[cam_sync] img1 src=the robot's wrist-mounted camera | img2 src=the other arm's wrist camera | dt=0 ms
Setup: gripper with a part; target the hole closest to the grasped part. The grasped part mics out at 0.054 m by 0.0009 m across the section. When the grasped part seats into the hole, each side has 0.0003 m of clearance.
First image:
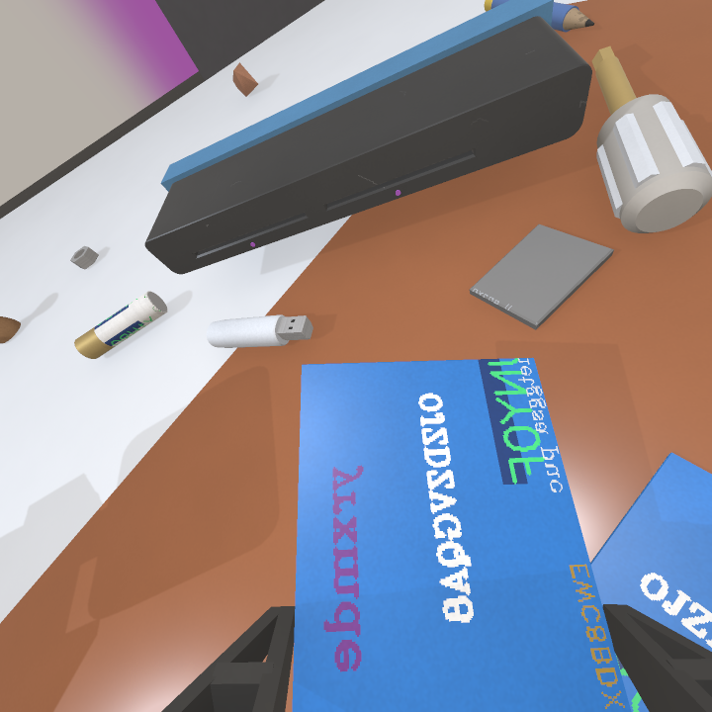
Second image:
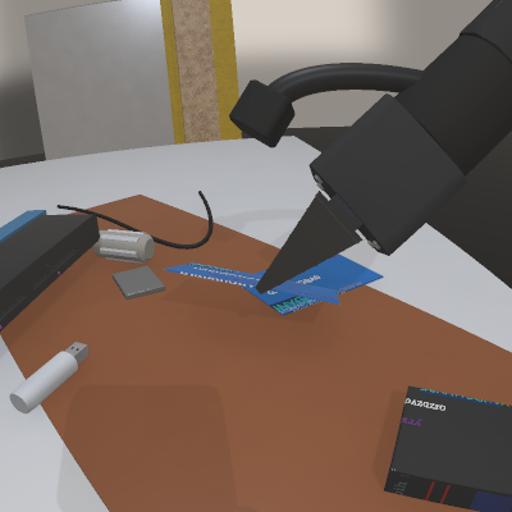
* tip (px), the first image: [418, 361]
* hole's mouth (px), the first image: [395, 181]
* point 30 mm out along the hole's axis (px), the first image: [403, 236]
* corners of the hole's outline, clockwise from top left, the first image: [327, 204], [470, 151], [471, 156], [329, 208]
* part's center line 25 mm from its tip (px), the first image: [432, 474]
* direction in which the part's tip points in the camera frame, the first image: [-0.04, -0.92, 0.39]
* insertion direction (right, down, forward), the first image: [-0.02, -0.86, 0.52]
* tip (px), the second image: [179, 266]
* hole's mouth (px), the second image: [57, 266]
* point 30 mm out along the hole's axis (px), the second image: [101, 268]
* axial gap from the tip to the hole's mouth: 78.0 mm
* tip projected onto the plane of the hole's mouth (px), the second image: [56, 261]
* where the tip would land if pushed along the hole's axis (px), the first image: [392, 173]

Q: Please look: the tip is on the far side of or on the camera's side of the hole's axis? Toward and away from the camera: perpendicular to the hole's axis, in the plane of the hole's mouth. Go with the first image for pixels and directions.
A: camera's side

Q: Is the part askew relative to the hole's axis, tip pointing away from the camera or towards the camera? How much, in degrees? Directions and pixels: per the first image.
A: 8.0° towards

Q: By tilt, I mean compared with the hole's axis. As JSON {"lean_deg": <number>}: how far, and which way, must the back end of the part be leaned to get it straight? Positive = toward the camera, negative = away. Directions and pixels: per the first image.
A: {"lean_deg": 8.0}

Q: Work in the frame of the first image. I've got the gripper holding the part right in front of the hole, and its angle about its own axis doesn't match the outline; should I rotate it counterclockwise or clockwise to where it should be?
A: Rotate it 21.4° counterclockwise.

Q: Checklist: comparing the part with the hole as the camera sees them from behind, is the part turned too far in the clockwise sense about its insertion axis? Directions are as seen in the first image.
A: Yes
